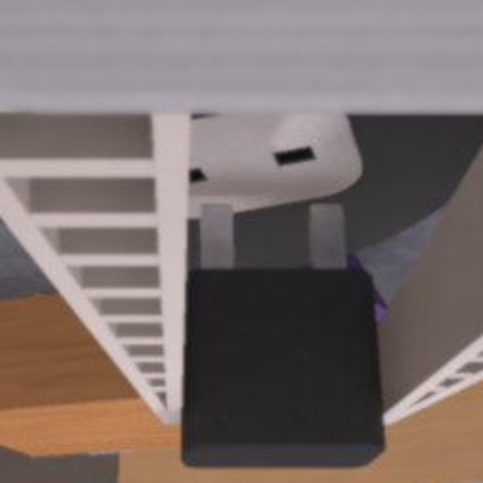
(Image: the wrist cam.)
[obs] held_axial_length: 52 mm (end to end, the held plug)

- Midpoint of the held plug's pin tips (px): (270, 207)
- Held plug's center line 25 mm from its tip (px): (274, 324)
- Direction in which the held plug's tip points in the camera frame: [0.00, -0.96, 0.29]

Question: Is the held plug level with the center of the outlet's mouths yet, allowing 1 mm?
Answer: No
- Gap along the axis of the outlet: 5.0 mm
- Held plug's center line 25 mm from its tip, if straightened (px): (274, 324)
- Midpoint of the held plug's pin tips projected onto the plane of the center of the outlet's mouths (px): (269, 186)

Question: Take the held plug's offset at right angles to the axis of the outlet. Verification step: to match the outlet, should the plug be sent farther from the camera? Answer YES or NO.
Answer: NO

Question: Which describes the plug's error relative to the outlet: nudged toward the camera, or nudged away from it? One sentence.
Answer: It's nudged away from the camera.

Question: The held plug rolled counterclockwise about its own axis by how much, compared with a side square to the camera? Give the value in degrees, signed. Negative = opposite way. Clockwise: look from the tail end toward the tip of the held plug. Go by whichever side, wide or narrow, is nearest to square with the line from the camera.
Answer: -7

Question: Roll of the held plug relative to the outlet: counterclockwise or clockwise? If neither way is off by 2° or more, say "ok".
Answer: Clockwise

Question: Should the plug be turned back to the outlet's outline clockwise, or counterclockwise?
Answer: counterclockwise

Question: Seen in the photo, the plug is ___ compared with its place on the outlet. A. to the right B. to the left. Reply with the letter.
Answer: A

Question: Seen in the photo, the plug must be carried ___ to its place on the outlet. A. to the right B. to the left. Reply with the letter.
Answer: B
